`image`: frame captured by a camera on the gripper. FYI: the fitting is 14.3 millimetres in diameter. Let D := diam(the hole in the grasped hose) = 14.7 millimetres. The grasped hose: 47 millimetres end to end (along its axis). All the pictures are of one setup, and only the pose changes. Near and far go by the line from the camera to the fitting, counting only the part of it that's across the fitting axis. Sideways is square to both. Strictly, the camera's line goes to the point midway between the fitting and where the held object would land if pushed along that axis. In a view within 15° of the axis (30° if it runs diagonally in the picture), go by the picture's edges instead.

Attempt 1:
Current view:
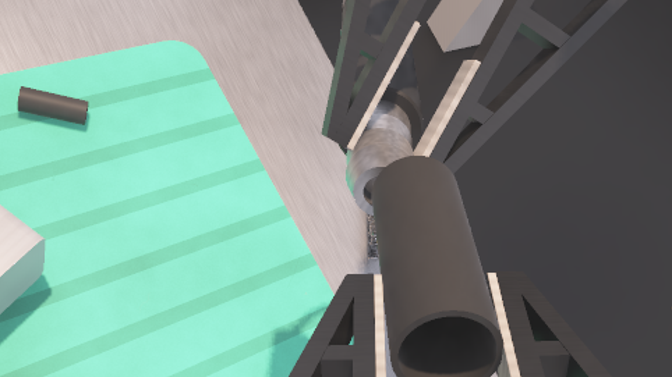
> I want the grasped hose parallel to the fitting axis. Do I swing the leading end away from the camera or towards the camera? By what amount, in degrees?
2 degrees away
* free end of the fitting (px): (381, 192)
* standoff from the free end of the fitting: 1 mm

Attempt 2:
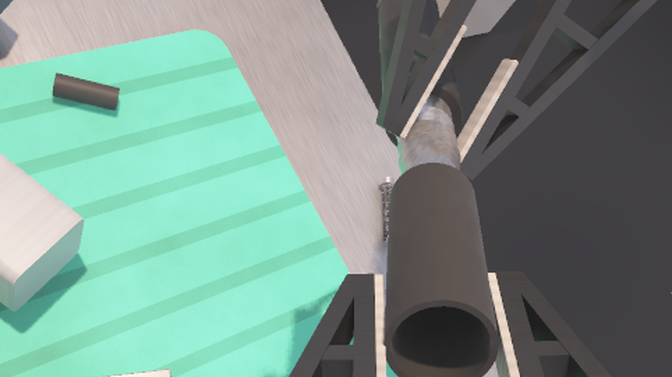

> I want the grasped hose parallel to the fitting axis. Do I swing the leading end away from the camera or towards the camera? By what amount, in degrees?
4 degrees towards
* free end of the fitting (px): (431, 176)
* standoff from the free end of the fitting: 21 mm

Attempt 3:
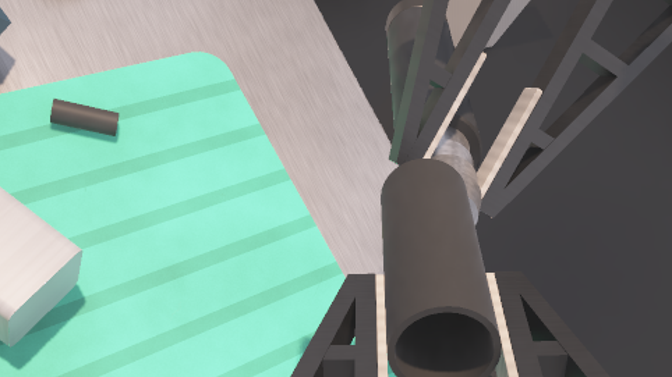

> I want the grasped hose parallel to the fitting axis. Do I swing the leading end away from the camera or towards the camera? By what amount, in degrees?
0 degrees
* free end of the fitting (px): (451, 216)
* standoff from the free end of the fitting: 3 mm

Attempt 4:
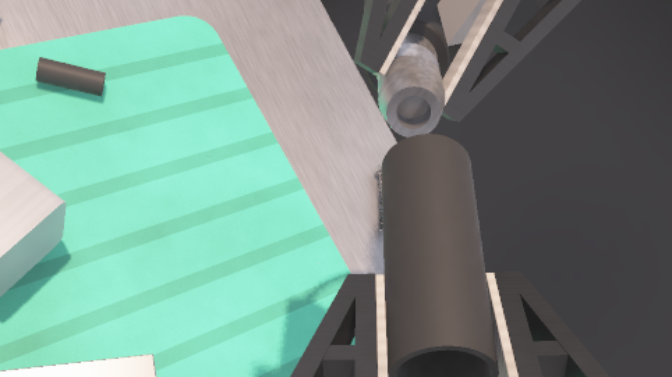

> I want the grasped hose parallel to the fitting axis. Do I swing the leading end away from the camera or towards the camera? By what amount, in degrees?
15 degrees away
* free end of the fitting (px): (413, 112)
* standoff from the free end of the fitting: 18 mm

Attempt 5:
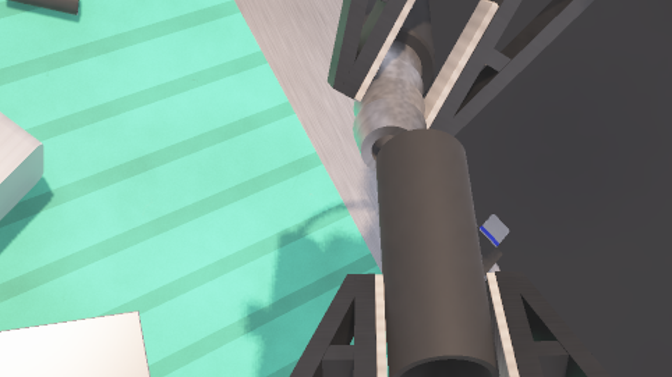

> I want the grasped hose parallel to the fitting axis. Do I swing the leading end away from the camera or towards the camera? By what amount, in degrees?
10 degrees away
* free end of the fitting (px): (390, 151)
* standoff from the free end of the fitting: 2 mm

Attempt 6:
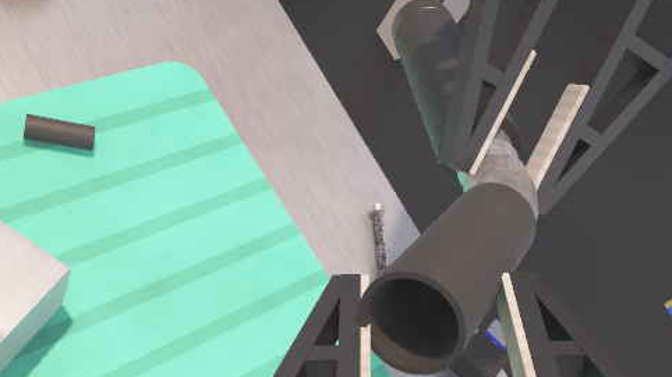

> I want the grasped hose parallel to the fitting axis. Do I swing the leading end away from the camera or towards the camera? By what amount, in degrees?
22 degrees towards
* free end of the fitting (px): (511, 215)
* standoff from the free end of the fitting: 4 mm

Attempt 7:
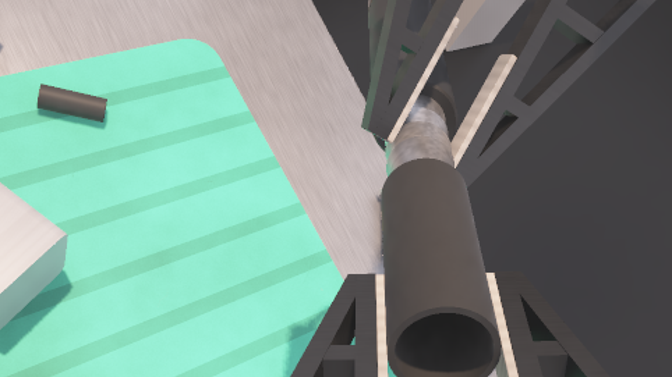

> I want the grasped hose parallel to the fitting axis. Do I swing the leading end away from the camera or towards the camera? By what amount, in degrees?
0 degrees
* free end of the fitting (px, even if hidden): (422, 183)
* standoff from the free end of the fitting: 5 mm

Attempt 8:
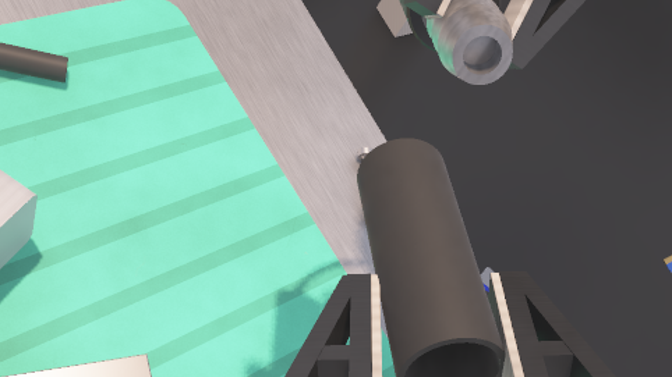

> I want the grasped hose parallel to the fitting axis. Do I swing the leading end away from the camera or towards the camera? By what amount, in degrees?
12 degrees away
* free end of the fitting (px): (482, 55)
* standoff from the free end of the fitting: 5 mm
